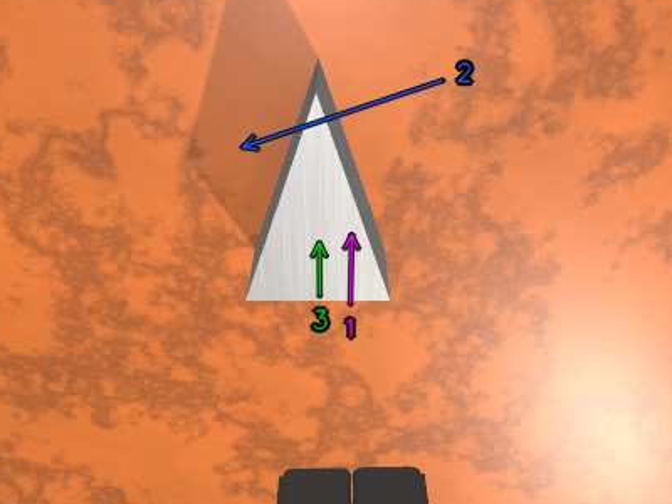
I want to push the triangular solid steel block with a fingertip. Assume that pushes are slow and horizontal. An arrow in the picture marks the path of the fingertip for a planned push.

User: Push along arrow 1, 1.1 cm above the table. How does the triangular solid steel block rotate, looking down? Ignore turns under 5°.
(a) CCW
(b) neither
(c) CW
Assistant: a
